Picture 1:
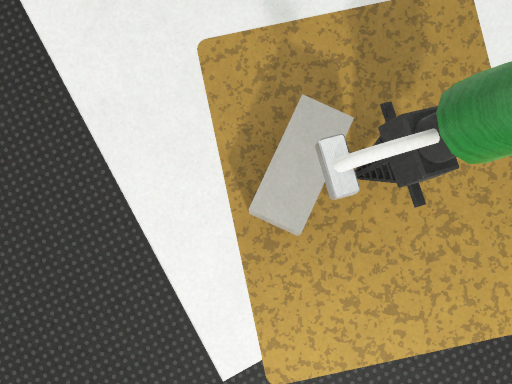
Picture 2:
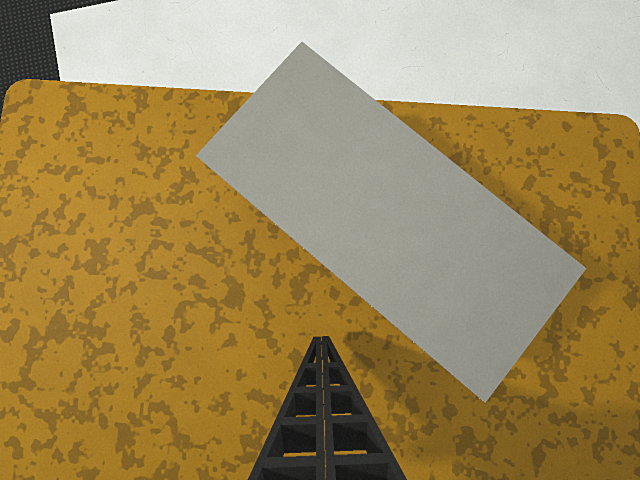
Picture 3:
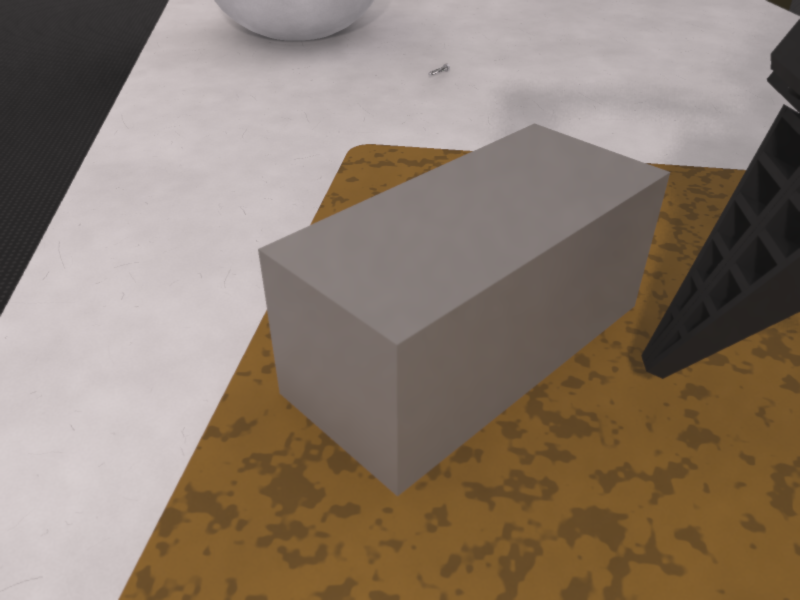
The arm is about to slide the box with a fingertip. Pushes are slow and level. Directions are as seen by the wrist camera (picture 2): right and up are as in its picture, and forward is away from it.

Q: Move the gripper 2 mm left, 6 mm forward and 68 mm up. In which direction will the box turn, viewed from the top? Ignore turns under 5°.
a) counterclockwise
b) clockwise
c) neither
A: b

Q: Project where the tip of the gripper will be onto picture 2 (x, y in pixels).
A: (317, 214)

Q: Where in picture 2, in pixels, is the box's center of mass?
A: (370, 223)

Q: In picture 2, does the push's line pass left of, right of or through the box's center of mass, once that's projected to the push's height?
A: Left of it
